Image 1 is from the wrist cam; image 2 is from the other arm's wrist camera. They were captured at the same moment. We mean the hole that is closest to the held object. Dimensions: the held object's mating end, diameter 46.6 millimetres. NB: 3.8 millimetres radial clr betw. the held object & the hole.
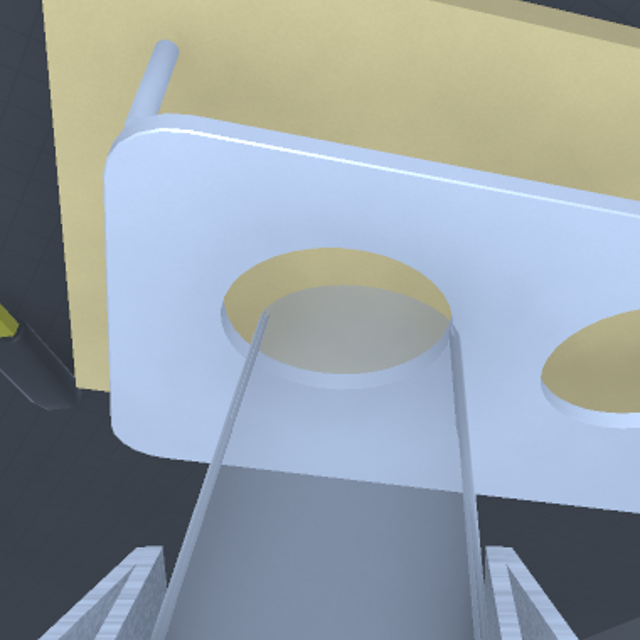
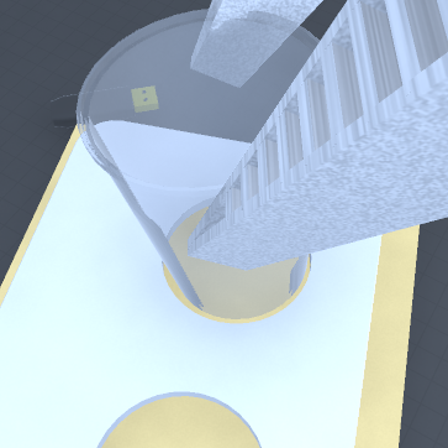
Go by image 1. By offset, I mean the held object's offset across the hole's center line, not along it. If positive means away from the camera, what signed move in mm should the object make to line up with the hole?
+1.7 mm
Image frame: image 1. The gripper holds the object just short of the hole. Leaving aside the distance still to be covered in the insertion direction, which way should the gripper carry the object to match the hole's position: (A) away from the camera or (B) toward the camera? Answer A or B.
A
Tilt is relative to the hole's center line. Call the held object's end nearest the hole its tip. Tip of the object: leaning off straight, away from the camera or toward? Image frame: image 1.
Toward
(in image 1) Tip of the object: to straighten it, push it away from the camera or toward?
Away
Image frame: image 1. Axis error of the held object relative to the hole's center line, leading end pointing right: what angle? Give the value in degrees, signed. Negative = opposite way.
3
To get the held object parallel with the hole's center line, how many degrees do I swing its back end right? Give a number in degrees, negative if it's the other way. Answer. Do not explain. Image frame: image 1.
3
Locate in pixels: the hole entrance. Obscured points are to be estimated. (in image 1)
(337, 326)
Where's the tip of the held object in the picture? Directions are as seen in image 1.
(359, 341)
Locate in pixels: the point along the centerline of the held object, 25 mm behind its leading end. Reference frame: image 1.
(347, 446)
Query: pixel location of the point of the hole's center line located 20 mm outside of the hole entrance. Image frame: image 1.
(332, 399)
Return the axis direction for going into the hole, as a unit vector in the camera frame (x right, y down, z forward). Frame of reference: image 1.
[0.00, -0.72, 0.69]
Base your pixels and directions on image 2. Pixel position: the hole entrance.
(236, 254)
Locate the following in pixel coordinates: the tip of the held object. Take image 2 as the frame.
(240, 260)
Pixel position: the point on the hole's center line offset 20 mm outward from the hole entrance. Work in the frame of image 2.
(236, 224)
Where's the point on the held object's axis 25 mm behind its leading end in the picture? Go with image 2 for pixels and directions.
(231, 216)
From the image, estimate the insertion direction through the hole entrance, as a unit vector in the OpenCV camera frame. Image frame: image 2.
[-0.01, 0.50, 0.86]
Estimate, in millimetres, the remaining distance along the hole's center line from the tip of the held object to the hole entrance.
5.4 mm
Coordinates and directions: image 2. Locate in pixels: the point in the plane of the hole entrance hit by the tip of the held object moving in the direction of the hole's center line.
(240, 267)
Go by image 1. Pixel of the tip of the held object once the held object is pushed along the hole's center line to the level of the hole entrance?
(360, 322)
